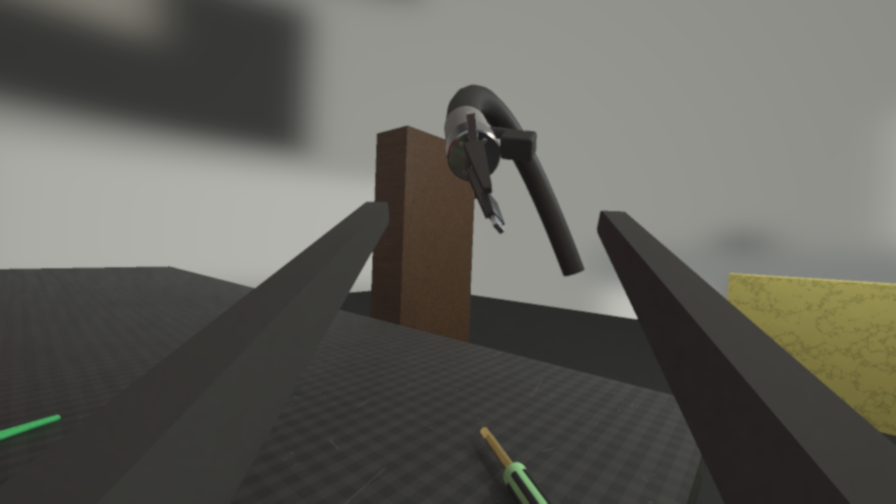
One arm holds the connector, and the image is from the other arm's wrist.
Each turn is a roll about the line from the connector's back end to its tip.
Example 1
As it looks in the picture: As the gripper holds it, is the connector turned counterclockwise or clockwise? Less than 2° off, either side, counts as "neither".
Counterclockwise
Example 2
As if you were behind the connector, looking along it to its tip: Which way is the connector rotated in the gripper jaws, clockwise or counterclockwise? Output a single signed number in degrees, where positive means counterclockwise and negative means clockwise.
-31
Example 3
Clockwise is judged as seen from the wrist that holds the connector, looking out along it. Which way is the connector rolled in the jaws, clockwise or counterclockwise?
Clockwise
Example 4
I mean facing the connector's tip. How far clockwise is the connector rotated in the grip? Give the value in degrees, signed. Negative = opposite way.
-31
